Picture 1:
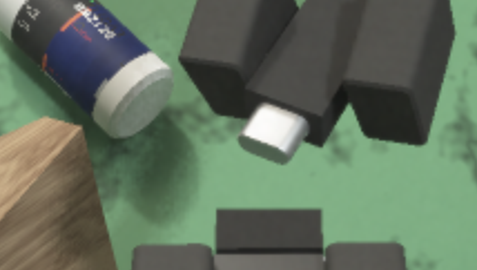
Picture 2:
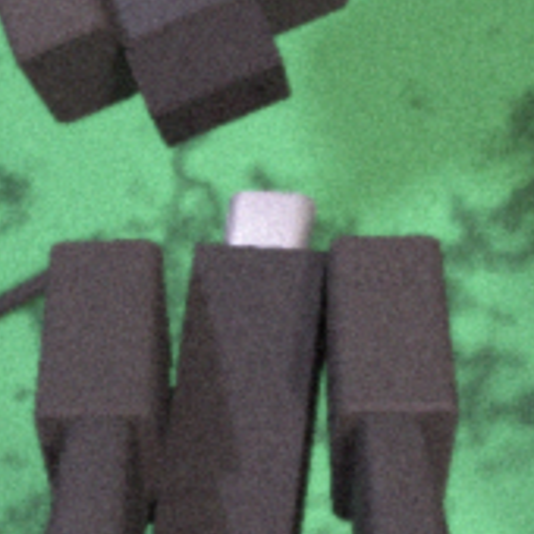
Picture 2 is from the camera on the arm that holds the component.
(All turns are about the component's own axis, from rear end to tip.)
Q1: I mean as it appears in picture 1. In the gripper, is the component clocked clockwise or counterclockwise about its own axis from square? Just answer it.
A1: Clockwise
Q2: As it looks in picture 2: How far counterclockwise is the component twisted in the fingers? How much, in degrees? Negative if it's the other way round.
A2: 7
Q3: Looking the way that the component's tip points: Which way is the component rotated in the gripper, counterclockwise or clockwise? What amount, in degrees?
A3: Counterclockwise, 7°
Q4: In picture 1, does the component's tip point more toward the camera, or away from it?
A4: Toward
